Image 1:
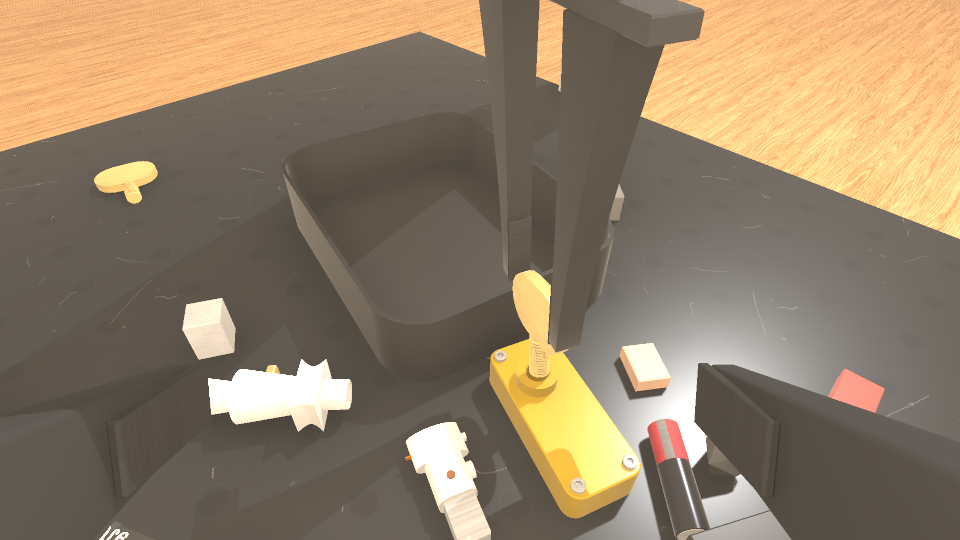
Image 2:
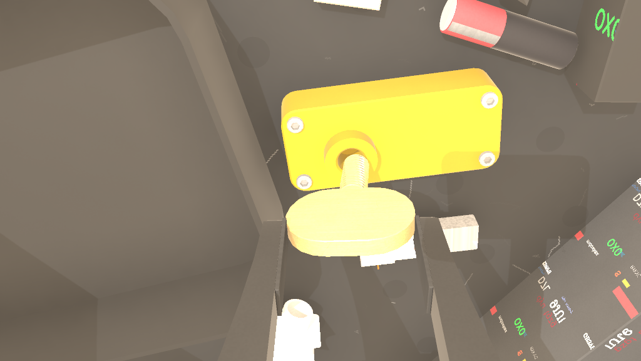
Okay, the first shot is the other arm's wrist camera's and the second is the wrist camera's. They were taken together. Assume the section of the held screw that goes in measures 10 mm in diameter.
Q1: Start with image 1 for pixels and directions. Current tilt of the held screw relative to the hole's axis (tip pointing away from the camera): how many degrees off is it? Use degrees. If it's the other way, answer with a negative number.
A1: -7.7

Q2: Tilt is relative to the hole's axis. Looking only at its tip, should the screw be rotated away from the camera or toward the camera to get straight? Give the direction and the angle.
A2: Away from the camera, 7.7°

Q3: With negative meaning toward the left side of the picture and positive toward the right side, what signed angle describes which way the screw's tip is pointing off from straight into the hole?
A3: +4.6°

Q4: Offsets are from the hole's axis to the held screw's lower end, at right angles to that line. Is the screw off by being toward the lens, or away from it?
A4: Toward the lens, 1 mm.

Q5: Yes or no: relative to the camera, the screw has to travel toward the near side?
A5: No
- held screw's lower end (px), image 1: (539, 370)
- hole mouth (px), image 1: (537, 371)
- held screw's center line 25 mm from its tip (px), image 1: (540, 329)
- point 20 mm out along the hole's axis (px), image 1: (541, 343)
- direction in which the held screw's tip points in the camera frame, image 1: [0.04, 0.84, 0.55]
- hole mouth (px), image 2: (351, 161)
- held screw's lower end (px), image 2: (356, 164)
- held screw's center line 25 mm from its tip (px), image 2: (352, 202)
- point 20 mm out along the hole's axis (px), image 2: (356, 190)
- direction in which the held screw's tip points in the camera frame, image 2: [0.10, -0.54, 0.84]
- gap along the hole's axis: 2 mm
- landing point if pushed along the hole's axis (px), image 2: (355, 161)
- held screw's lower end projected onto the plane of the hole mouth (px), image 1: (538, 373)

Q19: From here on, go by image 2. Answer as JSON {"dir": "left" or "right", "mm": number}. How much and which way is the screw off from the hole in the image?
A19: {"dir": "right", "mm": 2}

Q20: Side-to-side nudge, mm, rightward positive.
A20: -2 mm
